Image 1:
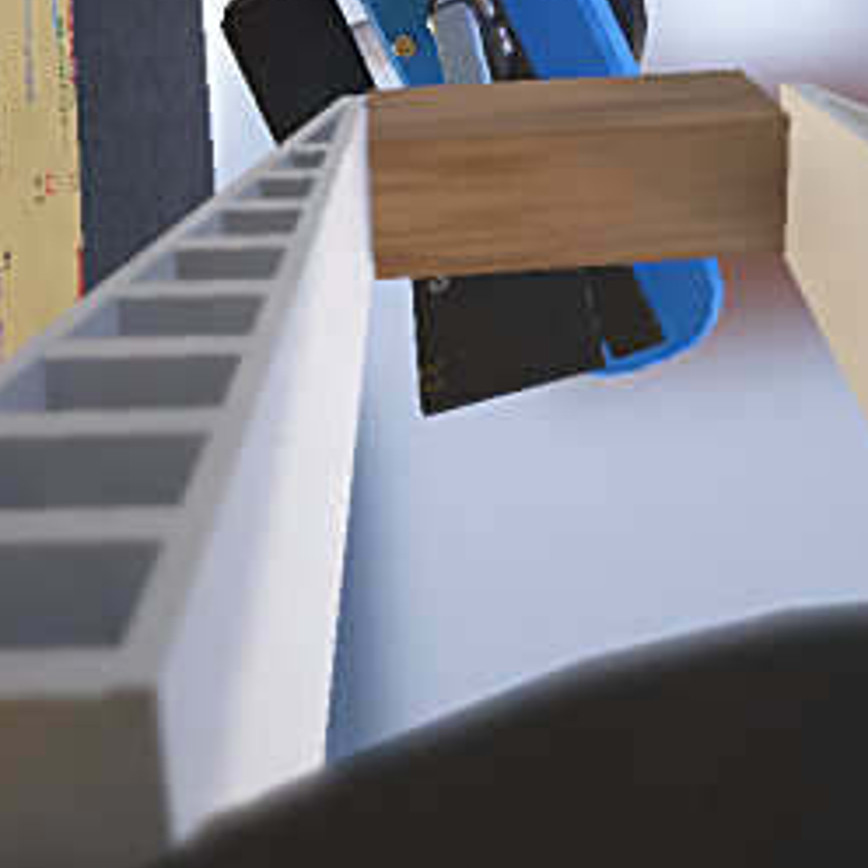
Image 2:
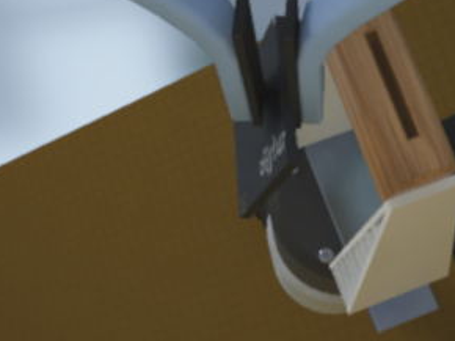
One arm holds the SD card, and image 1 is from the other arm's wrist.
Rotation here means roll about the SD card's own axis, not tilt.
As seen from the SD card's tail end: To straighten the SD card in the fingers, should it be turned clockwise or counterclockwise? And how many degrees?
9 degrees clockwise
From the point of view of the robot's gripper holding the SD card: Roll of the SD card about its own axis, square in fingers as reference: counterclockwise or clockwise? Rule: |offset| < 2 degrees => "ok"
counterclockwise
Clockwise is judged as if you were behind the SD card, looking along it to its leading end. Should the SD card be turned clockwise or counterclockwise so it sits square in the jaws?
clockwise
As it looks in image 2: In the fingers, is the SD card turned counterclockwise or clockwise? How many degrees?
9 degrees counterclockwise
